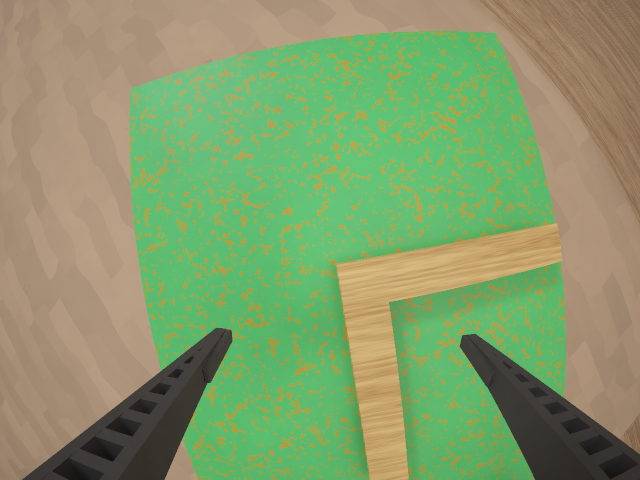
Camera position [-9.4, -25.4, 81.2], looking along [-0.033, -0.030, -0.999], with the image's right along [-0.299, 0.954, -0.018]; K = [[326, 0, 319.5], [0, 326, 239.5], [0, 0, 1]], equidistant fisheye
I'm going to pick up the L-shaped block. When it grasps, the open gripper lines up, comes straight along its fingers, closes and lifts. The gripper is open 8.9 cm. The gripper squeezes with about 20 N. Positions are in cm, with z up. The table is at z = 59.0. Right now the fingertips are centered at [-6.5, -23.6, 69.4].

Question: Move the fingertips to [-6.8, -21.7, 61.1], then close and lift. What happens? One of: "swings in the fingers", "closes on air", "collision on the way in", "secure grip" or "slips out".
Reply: secure grip
